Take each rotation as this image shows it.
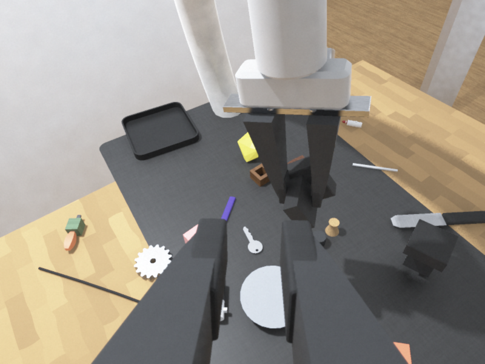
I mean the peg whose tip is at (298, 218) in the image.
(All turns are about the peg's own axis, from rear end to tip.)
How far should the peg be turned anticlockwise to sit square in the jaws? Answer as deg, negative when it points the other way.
-28
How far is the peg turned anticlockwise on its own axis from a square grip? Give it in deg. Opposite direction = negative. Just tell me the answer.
28
